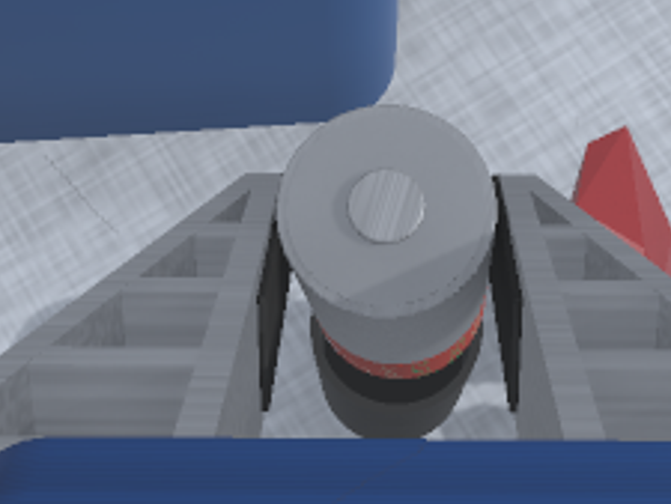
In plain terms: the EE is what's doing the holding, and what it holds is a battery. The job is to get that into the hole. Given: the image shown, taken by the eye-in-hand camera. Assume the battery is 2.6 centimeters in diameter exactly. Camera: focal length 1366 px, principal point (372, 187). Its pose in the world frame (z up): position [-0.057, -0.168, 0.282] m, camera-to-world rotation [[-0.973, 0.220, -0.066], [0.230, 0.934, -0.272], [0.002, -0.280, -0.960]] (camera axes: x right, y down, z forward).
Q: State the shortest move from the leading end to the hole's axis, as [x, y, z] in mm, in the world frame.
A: [0.0, 0.1, 0.0]
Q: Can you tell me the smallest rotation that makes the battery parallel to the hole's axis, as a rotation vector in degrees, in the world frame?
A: [-1, -3, 0]
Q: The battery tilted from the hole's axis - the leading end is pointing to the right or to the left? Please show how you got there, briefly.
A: Leading end at (399, 294)
50 mm back along its center line: (385, 207)
If it were straight, that would be at (408, 206)
The difference has a component of 23.0 px to the left
At about 8.52 px/mm, that's 23.0 / 8.52 = 2.7 mm
Its top leans asin(2.7 / 50) = 3° that way, so its leading end points to the right
So: right
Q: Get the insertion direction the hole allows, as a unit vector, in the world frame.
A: [0.00, 0.00, -1.00]
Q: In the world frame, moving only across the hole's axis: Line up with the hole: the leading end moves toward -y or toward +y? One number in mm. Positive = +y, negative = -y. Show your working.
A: Move to the right ≈ 0.0 mm, along [-0.97, 0.23, 0.00]
Move toward the bottom of the picture ≈ 0.1 mm, along [0.23, 0.97, 0.00]
y: 0.0 × 0.23 + 0.1 × 0.97 = 0.1 mm
So: 0.1
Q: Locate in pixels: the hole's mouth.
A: (396, 326)
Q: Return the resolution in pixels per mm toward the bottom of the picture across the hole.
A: 5.8
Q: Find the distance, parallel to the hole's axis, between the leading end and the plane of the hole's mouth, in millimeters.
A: Hard to tell when looking along the axis: probably 19 to 44 mm. A side view would help.
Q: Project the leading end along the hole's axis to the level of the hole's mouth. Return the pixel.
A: (396, 326)
